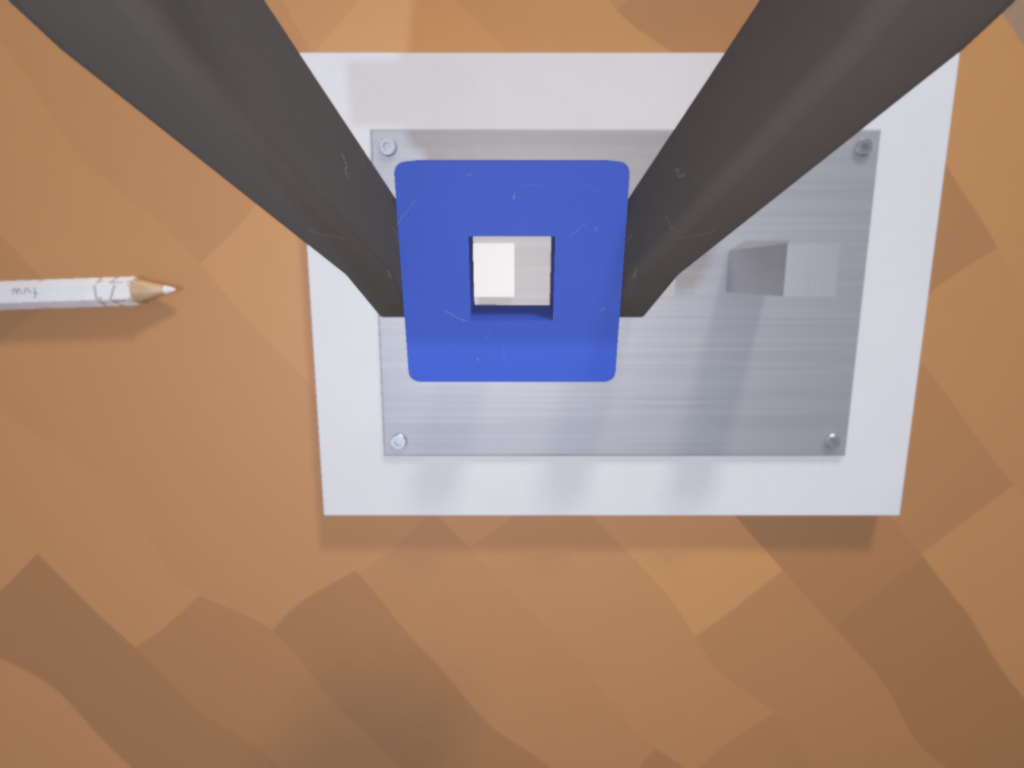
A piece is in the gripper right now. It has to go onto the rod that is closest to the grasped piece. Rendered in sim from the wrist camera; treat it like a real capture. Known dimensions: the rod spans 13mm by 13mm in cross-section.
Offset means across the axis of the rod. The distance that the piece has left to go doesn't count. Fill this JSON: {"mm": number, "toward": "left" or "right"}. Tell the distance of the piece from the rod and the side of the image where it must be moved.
{"mm": 6.0, "toward": "left"}
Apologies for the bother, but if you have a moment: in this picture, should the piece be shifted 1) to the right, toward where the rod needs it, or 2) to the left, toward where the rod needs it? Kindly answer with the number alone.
2
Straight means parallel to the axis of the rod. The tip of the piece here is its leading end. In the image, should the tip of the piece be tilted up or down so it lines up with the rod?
down
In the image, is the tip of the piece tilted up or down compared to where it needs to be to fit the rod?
up
